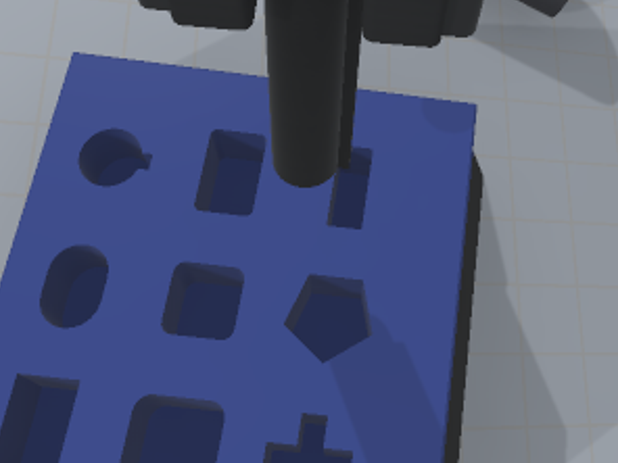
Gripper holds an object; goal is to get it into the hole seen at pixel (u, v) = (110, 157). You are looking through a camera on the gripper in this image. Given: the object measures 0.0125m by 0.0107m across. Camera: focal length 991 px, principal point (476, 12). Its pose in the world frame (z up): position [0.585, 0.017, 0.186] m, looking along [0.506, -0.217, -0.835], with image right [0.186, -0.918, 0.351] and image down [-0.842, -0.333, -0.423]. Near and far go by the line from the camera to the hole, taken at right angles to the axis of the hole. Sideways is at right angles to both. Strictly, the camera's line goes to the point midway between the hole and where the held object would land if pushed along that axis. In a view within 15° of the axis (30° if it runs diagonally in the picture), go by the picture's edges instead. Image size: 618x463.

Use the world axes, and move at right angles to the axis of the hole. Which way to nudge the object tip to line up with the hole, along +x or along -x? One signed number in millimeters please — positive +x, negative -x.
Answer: -0.5
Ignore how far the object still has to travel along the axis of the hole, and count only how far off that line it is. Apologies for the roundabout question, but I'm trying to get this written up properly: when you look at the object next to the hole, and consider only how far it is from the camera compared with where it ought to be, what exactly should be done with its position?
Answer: Move it farther from the camera
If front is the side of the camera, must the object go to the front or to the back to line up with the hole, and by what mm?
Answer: To the back, 21.3 mm.
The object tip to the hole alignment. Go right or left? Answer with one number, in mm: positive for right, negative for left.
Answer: -30.0
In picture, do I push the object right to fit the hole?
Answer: No
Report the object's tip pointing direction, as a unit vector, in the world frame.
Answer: [-0.10, -0.24, -0.97]
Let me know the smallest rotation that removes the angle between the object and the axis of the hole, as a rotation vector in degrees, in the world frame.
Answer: [0, -7, 2]
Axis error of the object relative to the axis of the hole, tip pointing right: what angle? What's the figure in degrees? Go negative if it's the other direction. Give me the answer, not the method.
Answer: -4
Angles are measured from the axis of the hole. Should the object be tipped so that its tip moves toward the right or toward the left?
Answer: Its tip should move toward the right.
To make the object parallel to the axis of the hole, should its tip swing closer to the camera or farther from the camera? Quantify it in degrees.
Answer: Farther, 6°
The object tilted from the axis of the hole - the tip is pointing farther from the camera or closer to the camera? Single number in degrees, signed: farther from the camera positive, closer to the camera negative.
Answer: -6
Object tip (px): (306, 158)
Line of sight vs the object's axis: 27°
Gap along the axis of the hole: 22.0 mm
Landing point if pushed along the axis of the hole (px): (309, 199)
